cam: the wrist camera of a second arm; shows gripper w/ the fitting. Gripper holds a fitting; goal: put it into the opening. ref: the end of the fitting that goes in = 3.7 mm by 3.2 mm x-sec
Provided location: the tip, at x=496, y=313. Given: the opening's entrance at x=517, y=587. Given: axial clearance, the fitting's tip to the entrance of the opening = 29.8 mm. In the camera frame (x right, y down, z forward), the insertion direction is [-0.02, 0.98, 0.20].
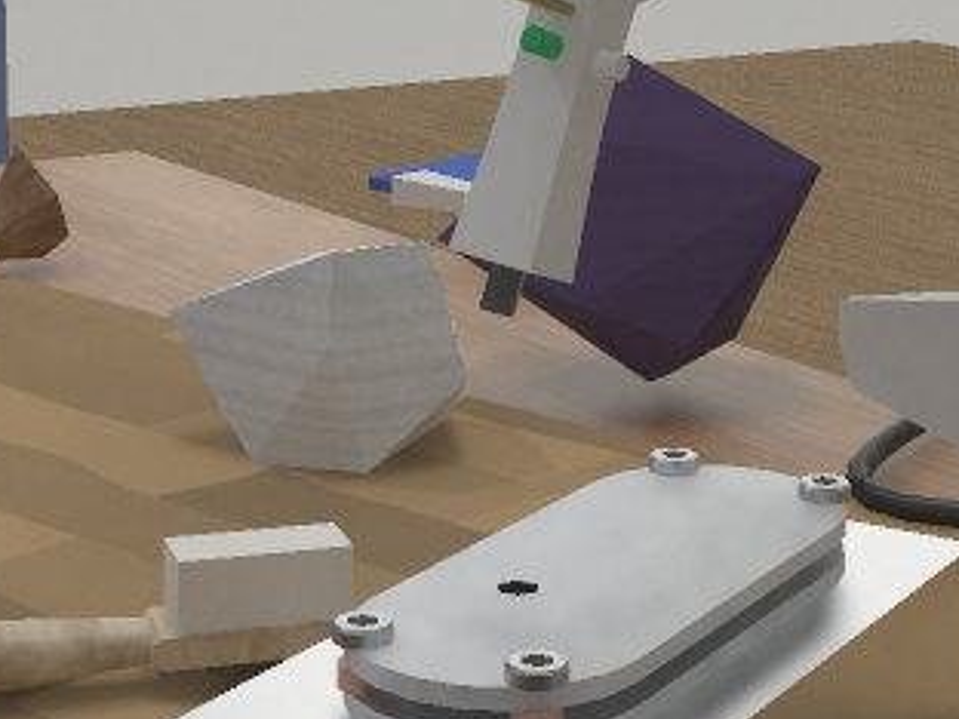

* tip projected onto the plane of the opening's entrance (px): x=492, y=607
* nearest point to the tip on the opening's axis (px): x=522, y=299
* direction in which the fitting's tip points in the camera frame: [-0.27, 0.96, 0.00]
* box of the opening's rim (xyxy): [499, 581, 536, 594]
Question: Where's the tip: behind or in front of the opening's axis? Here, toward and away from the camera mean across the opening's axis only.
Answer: in front
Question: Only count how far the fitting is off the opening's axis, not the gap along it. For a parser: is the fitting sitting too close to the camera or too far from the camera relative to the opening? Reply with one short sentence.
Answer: It is too close to the camera.
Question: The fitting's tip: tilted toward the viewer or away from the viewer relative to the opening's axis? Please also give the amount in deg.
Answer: 11° toward
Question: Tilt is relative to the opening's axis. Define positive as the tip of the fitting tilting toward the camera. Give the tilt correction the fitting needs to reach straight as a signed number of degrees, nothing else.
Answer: -11
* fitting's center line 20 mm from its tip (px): x=552, y=112
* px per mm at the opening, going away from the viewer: 3.4
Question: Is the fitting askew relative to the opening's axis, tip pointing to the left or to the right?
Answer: left
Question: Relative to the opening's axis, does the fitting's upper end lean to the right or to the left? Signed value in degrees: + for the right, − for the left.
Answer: 15
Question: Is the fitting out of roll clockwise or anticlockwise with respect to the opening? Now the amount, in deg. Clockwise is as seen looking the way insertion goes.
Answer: Can't tell exactly from this view: somewhere between 21° clockwise and 17° anticlockwise. A closer look or another angle would help.
